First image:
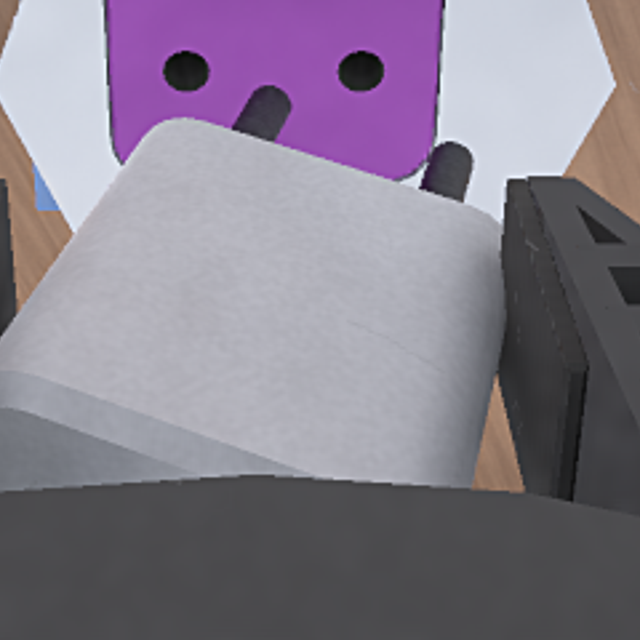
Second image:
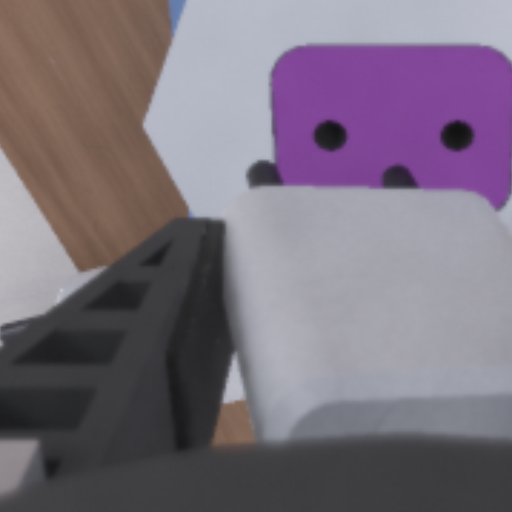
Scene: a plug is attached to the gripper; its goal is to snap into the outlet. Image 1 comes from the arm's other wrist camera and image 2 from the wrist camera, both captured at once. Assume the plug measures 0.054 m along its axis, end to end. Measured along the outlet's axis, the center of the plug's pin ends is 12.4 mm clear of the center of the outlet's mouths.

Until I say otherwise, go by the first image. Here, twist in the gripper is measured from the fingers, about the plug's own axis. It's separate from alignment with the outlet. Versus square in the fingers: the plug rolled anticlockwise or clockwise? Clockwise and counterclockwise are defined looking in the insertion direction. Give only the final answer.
Clockwise
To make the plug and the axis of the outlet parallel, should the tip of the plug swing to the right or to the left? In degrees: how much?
16 deg left
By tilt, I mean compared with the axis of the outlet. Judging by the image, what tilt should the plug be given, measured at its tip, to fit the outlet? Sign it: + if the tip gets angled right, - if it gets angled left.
-16°
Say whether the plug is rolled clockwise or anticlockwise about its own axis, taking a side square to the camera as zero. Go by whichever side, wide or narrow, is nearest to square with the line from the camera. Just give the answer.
Anticlockwise
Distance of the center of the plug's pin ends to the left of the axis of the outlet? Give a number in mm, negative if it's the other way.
-8.7
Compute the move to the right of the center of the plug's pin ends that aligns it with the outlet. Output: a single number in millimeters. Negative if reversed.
-8.7
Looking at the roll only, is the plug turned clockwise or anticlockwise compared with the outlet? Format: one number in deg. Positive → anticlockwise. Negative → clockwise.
-10
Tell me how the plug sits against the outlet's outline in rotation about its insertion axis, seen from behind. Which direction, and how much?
Clockwise, 10 degrees
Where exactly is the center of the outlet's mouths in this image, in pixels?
(273, 71)
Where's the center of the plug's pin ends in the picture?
(361, 129)
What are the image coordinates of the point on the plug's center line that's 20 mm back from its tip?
(312, 241)
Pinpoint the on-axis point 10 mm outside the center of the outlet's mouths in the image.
(274, 118)
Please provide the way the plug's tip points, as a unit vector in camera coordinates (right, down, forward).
[0.28, -0.40, 0.87]
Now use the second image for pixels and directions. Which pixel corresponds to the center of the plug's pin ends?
(329, 175)
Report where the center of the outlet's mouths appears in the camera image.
(393, 135)
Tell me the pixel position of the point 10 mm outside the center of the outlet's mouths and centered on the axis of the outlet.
(393, 166)
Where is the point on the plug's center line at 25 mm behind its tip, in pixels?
(376, 271)
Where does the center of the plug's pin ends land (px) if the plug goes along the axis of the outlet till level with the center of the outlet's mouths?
(335, 136)
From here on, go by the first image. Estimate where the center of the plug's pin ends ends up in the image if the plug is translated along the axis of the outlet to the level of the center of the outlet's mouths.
(353, 71)
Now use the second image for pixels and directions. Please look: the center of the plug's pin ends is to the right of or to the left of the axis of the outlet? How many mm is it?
8.7 mm left
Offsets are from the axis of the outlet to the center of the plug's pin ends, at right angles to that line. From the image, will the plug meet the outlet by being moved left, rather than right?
No
